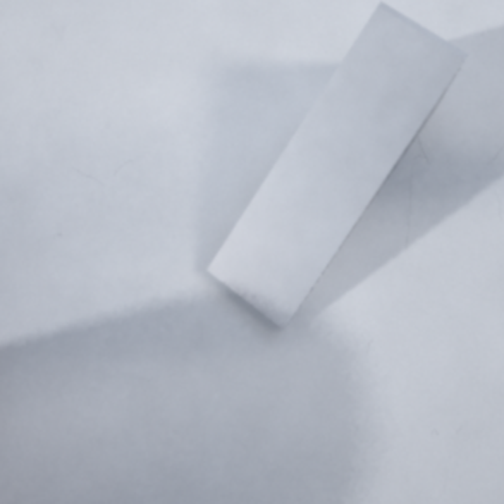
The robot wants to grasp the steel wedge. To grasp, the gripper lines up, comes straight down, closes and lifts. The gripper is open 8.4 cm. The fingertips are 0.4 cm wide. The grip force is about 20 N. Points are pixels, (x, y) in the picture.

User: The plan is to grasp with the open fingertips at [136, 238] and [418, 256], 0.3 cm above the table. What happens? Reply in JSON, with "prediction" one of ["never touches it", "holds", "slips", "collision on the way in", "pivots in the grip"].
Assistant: {"prediction": "pivots in the grip"}
